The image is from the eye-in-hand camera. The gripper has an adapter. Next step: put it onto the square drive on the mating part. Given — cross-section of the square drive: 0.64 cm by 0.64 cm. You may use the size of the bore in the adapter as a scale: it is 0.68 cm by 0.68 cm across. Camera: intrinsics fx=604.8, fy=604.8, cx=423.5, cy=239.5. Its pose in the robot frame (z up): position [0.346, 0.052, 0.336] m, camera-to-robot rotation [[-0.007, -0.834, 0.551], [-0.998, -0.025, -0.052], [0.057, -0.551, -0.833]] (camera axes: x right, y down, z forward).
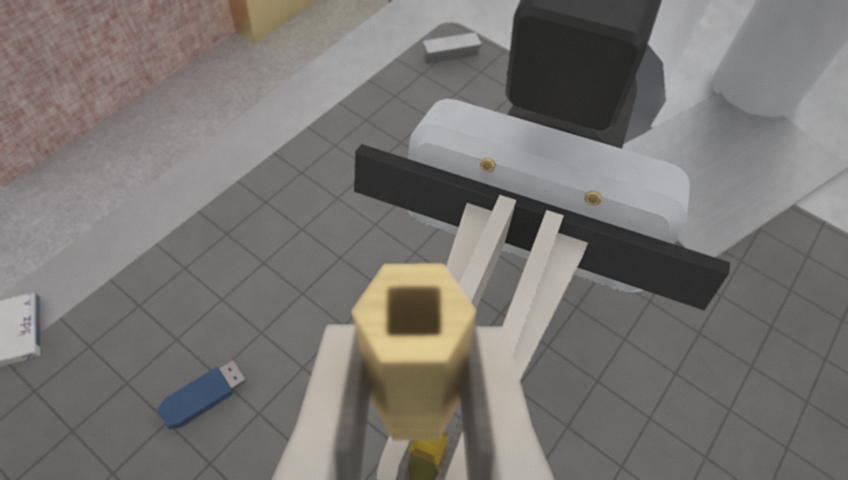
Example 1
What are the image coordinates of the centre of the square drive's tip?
(429, 441)
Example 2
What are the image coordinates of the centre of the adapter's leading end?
(415, 401)
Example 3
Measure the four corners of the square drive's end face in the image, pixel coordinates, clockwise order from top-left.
(421, 424), (446, 434), (436, 459), (411, 449)
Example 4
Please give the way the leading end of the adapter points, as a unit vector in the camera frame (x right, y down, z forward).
[0.00, 0.54, 0.84]
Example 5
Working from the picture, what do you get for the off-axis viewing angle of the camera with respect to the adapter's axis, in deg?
18 degrees
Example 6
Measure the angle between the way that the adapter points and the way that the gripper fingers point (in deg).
58 degrees
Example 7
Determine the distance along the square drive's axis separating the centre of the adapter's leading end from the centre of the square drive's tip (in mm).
21 mm
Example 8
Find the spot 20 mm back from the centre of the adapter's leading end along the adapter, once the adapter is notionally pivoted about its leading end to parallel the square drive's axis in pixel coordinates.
(416, 354)
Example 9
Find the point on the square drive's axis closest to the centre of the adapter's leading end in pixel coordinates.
(432, 407)
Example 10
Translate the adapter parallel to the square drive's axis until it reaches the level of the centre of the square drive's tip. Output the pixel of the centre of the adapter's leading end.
(415, 436)
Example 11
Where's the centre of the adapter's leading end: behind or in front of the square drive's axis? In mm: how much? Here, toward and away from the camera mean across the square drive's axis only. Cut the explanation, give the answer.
Behind, 1 mm
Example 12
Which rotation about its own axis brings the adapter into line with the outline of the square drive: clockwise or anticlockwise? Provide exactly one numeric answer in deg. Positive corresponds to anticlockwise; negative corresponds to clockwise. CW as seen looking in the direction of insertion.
-23
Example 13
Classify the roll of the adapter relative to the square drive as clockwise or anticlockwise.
Anticlockwise
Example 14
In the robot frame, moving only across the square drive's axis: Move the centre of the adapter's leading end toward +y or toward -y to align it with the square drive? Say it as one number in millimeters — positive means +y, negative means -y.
-3
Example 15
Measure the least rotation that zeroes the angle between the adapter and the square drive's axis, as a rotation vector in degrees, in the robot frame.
[1, 1, 0]
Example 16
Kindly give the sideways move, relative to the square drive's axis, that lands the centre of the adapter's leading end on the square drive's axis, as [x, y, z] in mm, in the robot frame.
[-1.0, -2.7, 0.1]
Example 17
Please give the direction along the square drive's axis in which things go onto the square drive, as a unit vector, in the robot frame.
[-0.01, -0.04, -1.00]
